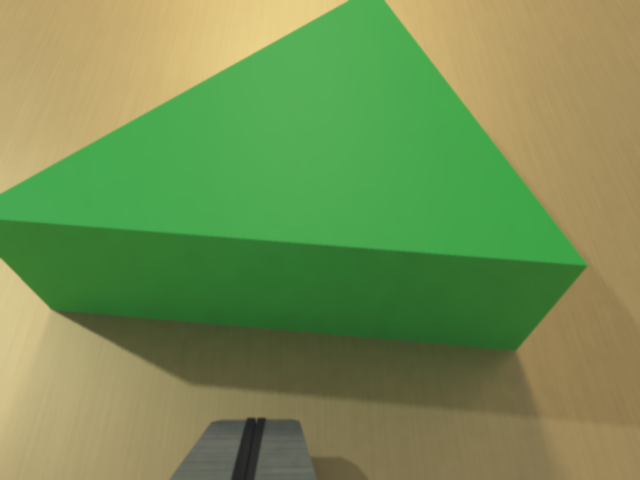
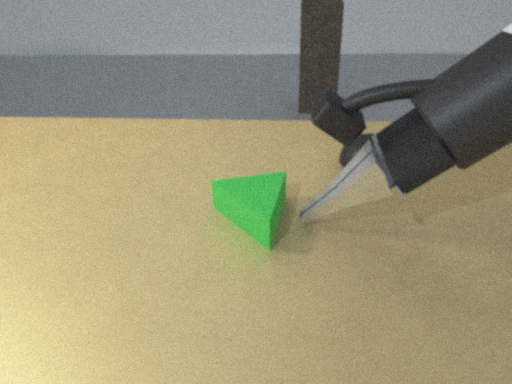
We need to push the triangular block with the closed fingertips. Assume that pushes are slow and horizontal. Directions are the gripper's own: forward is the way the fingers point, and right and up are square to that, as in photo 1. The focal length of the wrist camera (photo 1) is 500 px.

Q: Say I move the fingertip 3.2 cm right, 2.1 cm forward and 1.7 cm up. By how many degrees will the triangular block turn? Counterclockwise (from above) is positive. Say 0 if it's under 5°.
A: 16

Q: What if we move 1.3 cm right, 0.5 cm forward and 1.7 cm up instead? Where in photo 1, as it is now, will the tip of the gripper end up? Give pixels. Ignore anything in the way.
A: (334, 319)

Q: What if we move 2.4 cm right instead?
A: (401, 429)
